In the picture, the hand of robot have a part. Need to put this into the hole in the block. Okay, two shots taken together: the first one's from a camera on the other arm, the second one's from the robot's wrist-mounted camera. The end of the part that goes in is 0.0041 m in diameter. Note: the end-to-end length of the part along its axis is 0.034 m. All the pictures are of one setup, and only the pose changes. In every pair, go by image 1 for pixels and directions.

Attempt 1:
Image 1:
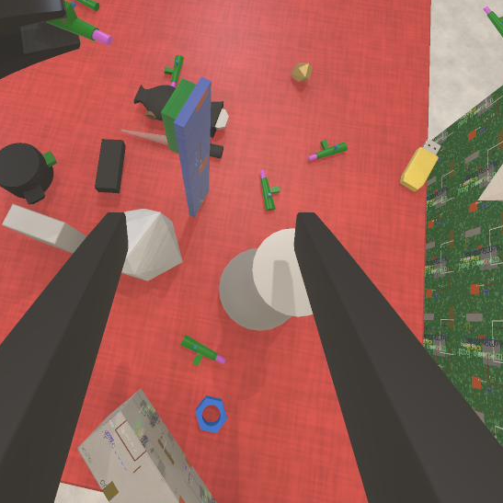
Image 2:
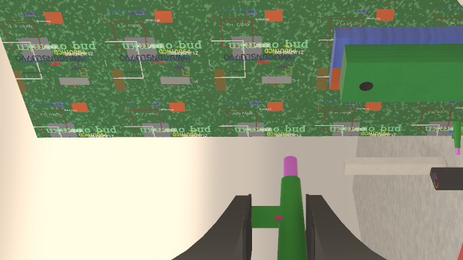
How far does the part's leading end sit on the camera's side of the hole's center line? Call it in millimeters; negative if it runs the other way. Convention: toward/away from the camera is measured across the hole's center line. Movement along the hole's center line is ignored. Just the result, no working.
22.7
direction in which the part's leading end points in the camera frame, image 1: [0.89, 0.44, -0.14]
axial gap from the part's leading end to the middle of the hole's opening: 28.1 mm

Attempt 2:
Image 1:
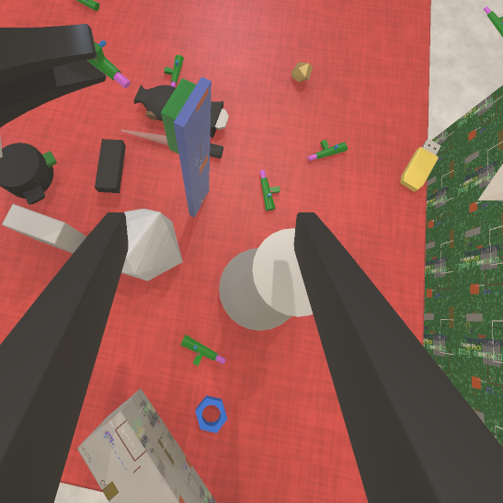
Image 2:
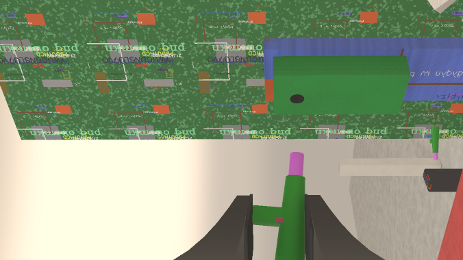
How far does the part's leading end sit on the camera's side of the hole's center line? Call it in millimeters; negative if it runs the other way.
2.0
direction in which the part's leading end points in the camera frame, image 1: [0.75, 0.65, -0.12]
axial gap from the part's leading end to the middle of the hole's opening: 23.0 mm

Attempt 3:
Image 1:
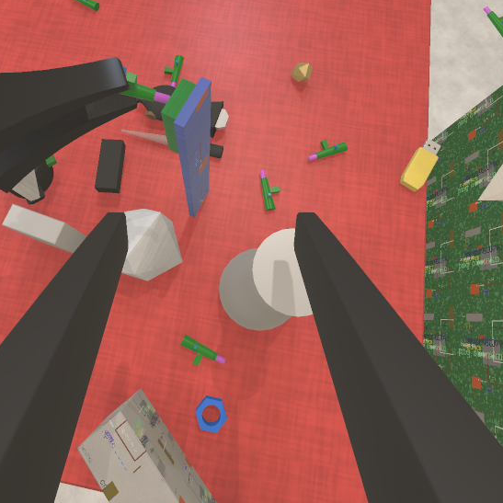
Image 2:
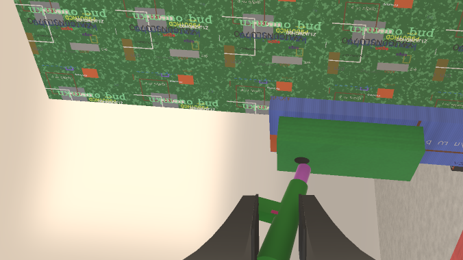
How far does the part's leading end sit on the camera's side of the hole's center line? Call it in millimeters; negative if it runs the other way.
-0.7
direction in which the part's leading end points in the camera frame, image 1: [0.96, 0.26, 0.14]
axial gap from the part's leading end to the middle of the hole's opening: 2.6 mm

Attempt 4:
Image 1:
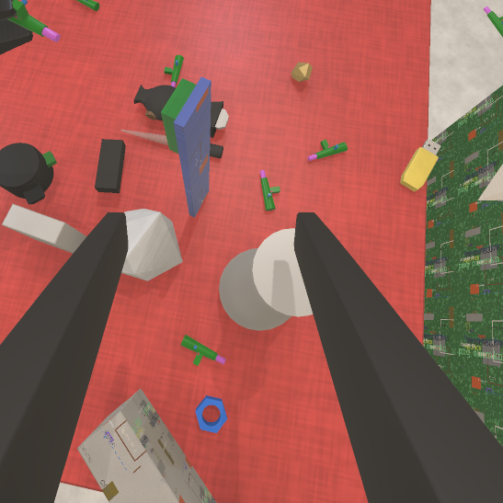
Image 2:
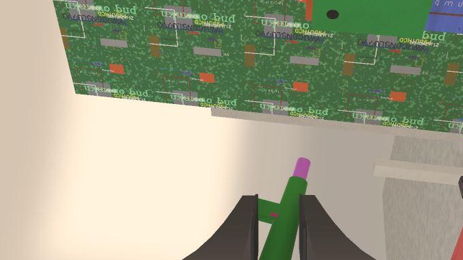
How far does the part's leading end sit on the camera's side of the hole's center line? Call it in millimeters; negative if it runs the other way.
3.2
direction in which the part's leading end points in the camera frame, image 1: [0.87, 0.48, 0.00]
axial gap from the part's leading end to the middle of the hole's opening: 63.4 mm

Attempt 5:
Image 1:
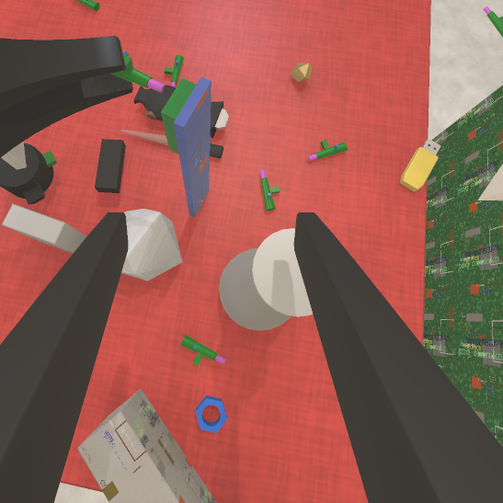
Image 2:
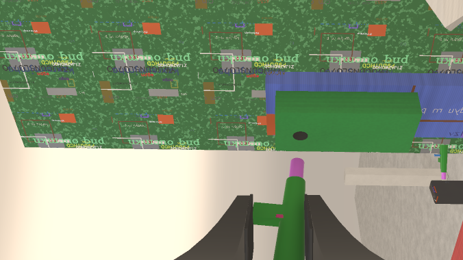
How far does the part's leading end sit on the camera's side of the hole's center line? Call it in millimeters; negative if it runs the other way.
-0.3
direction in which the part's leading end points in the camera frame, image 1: [0.91, 0.42, -0.05]
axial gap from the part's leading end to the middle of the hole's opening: 7.5 mm
